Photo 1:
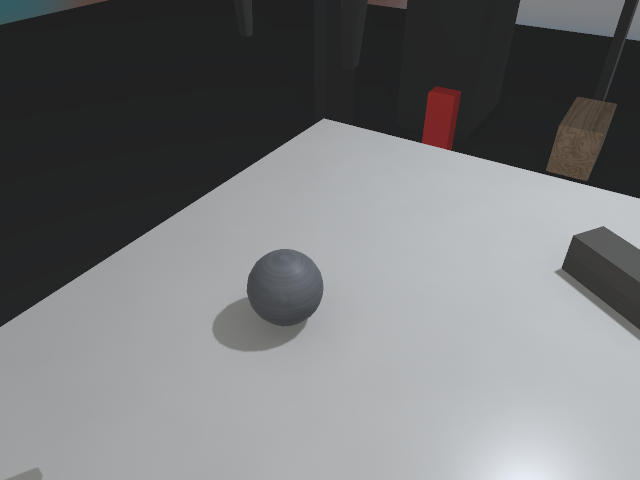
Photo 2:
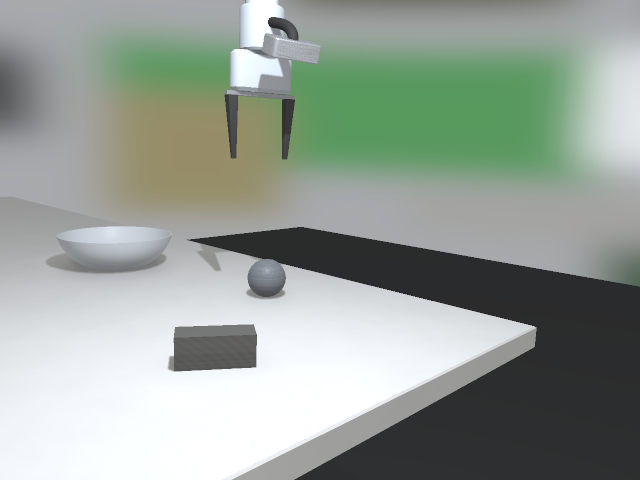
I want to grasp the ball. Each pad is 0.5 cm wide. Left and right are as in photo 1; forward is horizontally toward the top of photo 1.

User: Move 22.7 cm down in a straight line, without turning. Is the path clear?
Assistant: No.
